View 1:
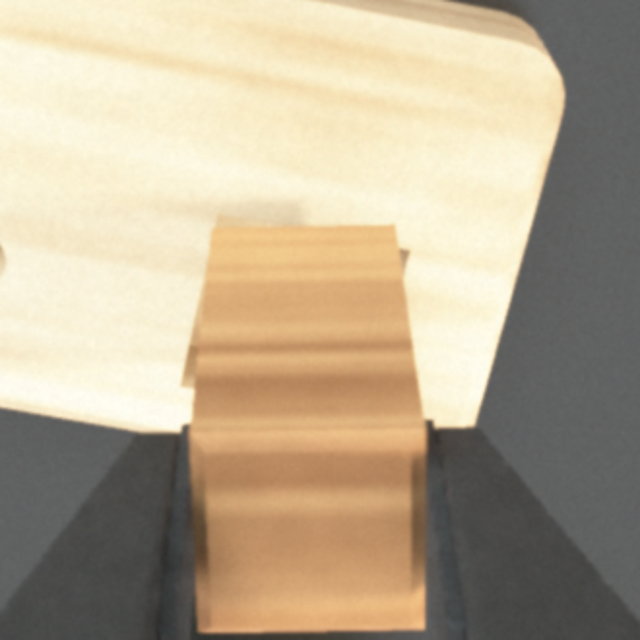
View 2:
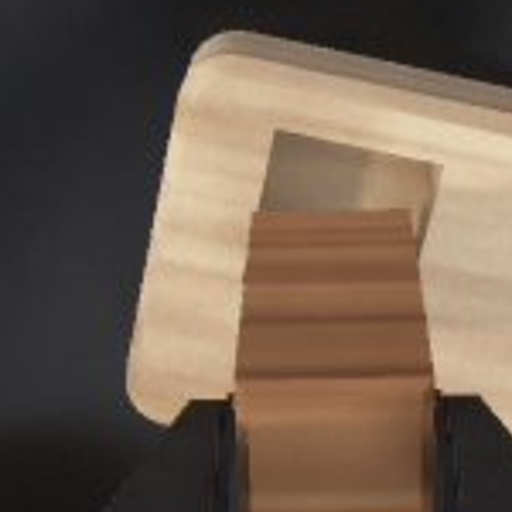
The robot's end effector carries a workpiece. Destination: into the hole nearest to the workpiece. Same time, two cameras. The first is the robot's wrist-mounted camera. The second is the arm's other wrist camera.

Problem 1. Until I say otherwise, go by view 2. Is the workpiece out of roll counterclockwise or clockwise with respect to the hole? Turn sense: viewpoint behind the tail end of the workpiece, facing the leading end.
Counterclockwise
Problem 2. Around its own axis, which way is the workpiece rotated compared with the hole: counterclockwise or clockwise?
Counterclockwise
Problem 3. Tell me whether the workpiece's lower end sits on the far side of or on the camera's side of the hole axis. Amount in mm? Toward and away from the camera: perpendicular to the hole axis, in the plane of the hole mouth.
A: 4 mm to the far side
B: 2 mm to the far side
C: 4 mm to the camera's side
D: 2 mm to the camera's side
A
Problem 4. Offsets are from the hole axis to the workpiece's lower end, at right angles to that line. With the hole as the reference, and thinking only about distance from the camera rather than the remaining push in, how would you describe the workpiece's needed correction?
Closer to the camera
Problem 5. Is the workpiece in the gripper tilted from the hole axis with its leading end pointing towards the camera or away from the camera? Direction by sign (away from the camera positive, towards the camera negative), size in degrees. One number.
0
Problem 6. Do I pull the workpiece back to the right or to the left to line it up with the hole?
right
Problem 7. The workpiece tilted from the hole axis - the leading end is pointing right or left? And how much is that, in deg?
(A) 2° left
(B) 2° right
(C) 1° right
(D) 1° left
A
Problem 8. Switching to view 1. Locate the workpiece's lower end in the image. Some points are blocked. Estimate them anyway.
(304, 304)
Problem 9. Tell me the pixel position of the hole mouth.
(293, 319)
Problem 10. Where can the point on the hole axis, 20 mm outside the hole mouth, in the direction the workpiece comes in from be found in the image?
(300, 431)
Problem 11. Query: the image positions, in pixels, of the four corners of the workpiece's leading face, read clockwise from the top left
(223, 233), (383, 230), (383, 373), (229, 375)
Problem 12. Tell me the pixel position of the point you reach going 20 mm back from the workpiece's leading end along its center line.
(307, 417)
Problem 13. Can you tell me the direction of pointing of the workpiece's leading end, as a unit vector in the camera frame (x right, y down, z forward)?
[0.01, -0.32, 0.95]
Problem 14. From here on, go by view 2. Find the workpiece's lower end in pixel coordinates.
(332, 277)
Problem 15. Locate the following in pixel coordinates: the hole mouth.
(341, 224)
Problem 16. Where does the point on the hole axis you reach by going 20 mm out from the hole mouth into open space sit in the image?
(338, 307)
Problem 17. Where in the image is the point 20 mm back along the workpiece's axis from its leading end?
(333, 370)
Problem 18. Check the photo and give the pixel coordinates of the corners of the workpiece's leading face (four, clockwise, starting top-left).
(262, 216), (399, 214), (399, 335), (267, 338)
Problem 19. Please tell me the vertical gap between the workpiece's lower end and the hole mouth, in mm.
5
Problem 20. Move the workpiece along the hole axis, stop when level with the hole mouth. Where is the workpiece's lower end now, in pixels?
(333, 258)
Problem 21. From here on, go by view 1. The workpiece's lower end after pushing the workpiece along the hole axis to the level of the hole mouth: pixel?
(303, 280)
